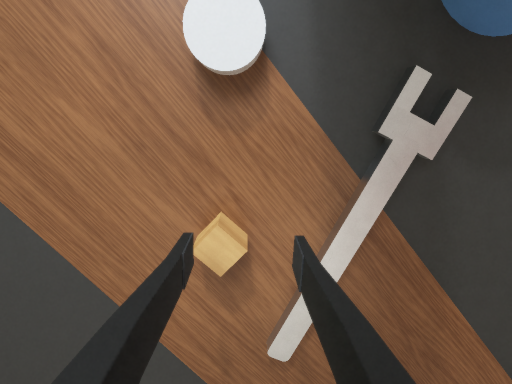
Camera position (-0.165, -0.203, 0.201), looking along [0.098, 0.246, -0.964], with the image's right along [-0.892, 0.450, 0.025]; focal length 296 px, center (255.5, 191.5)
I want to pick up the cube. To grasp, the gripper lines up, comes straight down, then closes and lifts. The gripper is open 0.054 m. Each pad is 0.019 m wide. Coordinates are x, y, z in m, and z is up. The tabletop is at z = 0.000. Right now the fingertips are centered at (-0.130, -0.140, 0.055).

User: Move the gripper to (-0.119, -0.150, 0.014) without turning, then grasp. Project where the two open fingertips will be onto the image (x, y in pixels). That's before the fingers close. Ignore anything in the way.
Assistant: (182, 215) and (263, 217)

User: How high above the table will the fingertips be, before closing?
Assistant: 0.014 m

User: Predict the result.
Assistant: It slips out as the fingers close.
